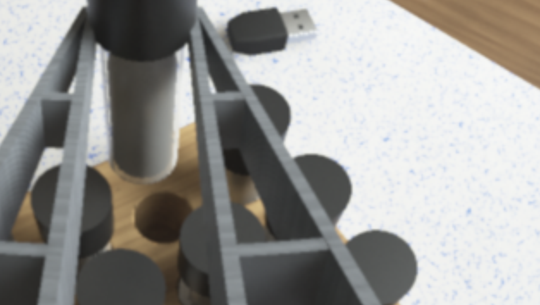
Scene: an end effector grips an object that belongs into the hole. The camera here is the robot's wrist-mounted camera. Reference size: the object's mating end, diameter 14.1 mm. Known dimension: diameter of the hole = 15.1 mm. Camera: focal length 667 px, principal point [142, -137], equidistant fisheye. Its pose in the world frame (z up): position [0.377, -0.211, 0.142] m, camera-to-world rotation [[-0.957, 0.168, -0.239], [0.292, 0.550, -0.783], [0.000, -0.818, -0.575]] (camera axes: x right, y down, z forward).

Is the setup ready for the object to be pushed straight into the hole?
No. Move the object 5 mm right and 3 mm to the far side. Then slide it straight in.

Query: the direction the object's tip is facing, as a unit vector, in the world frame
[0.00, 0.00, -1.00]

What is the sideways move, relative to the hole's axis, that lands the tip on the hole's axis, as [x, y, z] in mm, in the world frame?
[-6.1, -1.4, 0.0]

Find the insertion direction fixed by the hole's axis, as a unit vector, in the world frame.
[0.00, 0.00, -1.00]

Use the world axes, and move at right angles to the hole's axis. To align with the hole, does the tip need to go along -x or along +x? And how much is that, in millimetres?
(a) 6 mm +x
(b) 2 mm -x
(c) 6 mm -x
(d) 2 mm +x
c
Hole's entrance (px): [163, 216]
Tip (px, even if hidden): [142, 156]
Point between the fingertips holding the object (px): [142, 20]
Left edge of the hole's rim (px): [133, 215]
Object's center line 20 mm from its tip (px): [142, 103]
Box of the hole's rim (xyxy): [133, 191, 193, 243]
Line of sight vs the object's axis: 30°
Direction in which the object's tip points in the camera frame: [0.00, 0.82, 0.57]
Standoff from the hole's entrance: 37 mm
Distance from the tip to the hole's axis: 6 mm
